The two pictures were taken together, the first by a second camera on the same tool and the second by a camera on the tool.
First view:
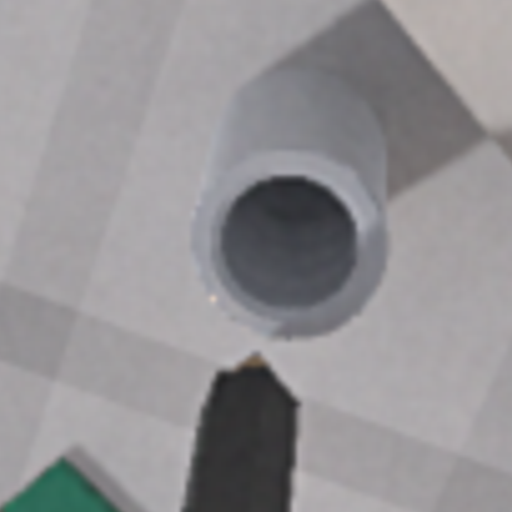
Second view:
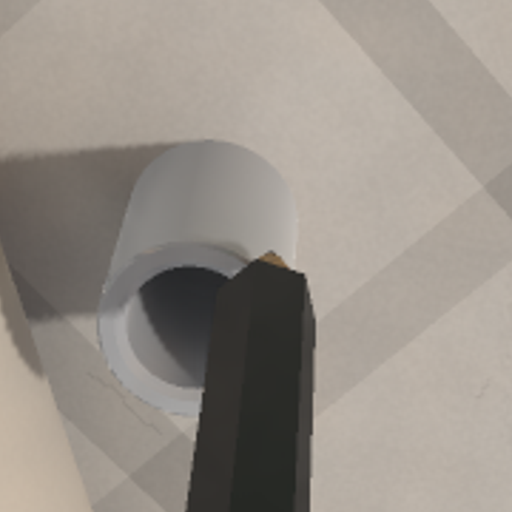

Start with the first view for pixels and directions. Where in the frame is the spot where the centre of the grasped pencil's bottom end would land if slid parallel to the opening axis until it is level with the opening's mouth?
(256, 356)
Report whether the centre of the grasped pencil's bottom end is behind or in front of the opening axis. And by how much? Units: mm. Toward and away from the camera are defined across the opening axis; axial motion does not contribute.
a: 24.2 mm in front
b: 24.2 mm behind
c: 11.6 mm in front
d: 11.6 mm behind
d
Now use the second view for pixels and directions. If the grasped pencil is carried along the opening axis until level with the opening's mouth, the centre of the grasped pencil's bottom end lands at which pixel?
(271, 254)
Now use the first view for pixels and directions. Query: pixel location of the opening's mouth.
(289, 246)
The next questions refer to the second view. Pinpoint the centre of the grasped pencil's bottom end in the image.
(271, 255)
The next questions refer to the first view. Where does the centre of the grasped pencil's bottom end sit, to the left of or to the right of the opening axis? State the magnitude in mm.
left, 2.0 mm
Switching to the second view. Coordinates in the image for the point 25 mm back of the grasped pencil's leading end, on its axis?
(262, 354)
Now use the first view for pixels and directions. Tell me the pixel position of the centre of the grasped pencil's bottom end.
(256, 356)
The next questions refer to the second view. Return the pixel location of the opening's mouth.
(192, 332)
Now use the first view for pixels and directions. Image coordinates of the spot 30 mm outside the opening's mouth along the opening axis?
(278, 356)
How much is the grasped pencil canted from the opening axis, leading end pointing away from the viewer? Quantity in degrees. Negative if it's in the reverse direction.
-0.8
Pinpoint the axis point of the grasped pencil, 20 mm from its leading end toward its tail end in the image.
(245, 437)
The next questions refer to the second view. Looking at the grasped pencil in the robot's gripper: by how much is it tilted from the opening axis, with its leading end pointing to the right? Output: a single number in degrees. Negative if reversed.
-0.5
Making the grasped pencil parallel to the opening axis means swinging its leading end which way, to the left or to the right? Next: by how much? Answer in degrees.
right, 0.5 deg
